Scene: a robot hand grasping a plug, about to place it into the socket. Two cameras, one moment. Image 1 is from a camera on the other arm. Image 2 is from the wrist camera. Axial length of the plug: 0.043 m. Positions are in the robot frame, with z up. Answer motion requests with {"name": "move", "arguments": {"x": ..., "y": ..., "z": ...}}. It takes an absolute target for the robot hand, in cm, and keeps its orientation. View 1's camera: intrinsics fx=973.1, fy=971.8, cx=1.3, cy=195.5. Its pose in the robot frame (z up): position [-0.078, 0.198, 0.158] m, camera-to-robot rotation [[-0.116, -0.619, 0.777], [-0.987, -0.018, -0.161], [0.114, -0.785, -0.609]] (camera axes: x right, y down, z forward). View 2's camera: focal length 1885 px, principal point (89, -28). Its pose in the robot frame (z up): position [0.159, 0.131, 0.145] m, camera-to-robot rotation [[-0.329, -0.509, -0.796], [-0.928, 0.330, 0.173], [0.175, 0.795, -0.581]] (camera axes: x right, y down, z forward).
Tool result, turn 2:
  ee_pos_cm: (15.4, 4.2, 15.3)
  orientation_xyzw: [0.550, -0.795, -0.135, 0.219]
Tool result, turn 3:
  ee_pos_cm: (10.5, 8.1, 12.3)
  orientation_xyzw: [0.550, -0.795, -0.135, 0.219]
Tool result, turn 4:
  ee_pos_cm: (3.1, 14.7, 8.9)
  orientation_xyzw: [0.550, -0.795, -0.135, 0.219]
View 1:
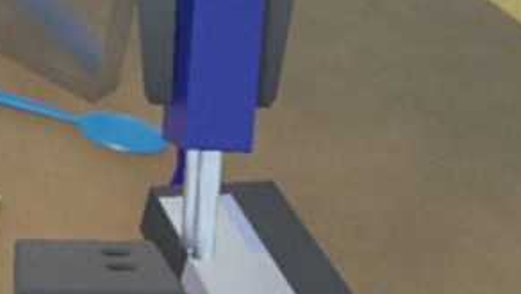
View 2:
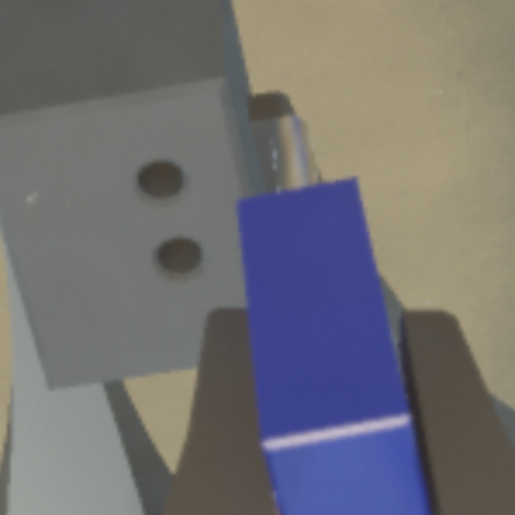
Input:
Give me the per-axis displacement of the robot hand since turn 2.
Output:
(-12.3, 10.5, -6.4)

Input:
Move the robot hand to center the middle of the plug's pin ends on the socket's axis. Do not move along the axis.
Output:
{"name": "move", "arguments": {"x": 3.0, "y": 15.9, "z": 8.9}}

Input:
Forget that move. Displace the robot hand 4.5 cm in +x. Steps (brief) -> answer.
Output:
Now at (3.1, 14.7, 8.9)
Move by (4.5, 0.0, 0.0)
x: 3.1 + 4.5 = 7.6
y: 14.7 + 0.0 = 14.7
z: 8.9 + 0.0 = 8.9
Answer: {"name": "move", "arguments": {"x": 7.6, "y": 14.7, "z": 8.9}}
